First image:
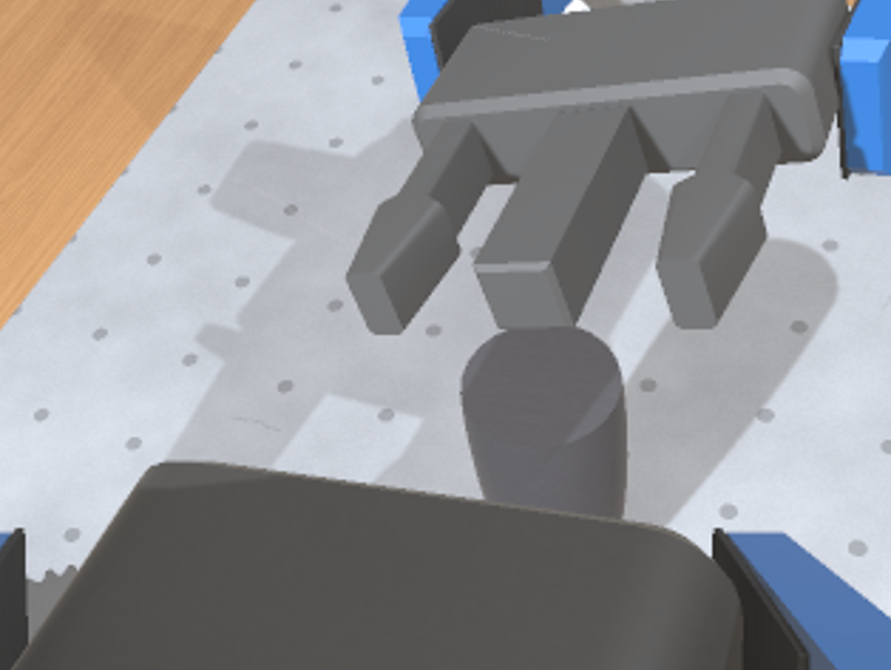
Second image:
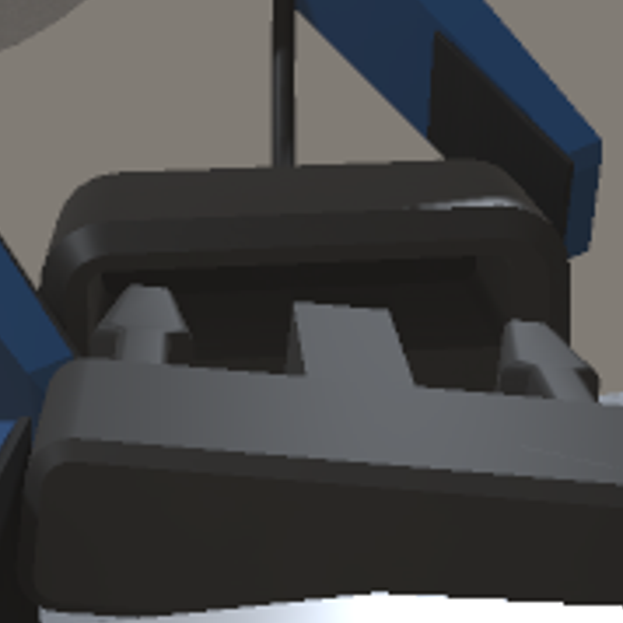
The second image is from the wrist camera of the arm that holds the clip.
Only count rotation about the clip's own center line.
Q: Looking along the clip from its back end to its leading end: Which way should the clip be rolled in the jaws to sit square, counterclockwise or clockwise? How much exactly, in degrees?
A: 8° counterclockwise

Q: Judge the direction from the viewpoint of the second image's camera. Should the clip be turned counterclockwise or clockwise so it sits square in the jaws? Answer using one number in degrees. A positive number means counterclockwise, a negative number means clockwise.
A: 8

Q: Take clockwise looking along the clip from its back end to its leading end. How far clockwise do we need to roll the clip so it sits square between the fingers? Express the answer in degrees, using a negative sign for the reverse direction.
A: -8
